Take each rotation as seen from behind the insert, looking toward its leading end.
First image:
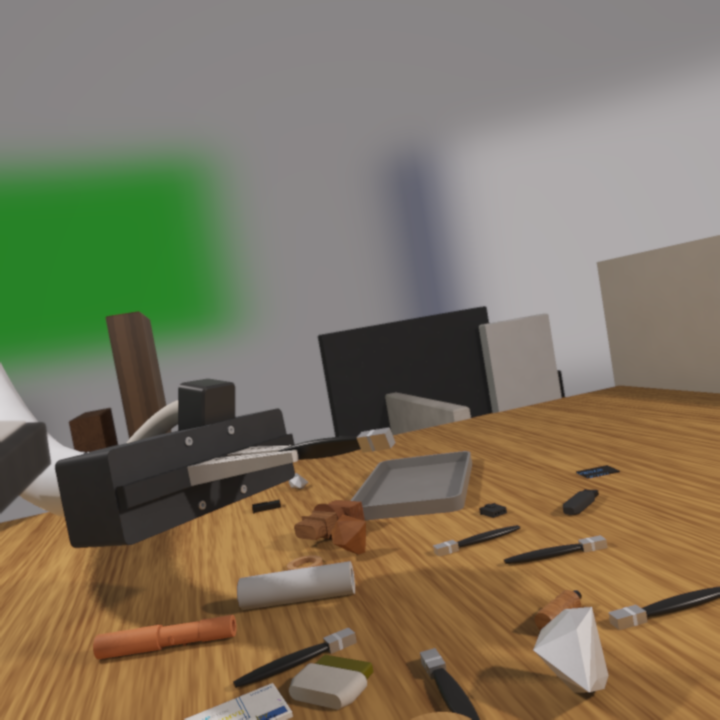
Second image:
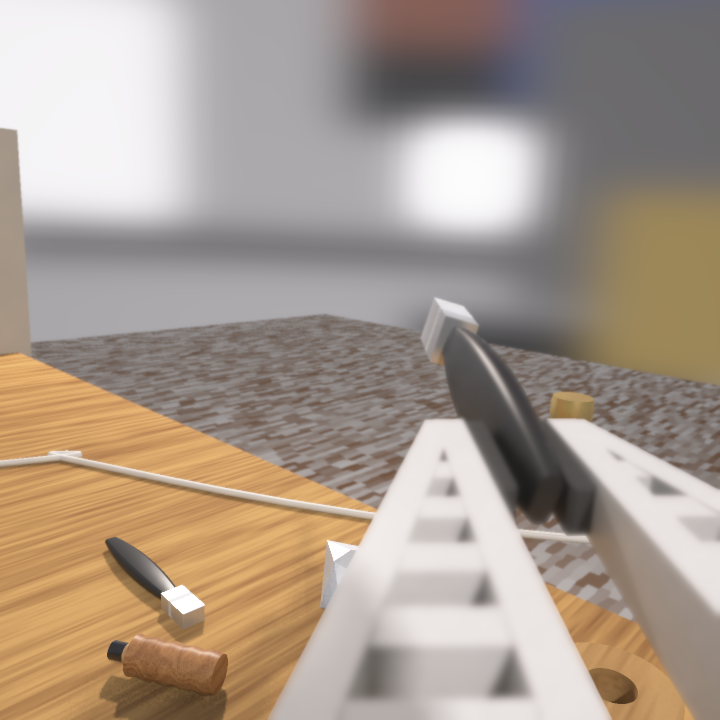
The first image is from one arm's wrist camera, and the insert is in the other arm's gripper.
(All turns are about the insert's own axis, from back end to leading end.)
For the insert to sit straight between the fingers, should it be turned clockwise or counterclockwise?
Counterclockwise
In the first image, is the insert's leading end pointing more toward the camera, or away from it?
Toward
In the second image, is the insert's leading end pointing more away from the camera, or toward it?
Away
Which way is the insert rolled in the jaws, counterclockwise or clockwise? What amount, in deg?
Clockwise, 17 deg
